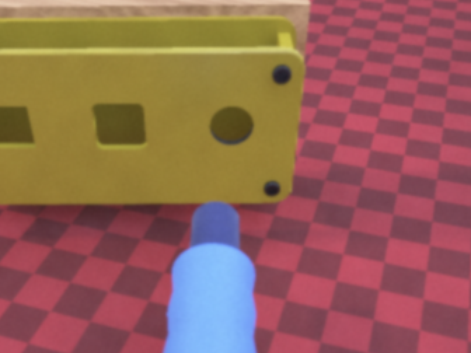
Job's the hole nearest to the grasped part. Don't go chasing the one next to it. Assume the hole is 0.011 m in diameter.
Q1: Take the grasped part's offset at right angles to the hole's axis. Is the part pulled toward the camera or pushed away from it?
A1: pushed
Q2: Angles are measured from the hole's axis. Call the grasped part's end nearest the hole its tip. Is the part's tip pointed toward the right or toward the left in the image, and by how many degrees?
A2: Toward the right, 2°
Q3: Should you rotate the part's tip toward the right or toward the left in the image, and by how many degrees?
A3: Toward the left, 2°
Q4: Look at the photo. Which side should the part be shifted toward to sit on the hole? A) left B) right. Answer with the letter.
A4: B
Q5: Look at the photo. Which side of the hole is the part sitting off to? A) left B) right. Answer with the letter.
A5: A
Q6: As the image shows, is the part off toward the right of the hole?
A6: No
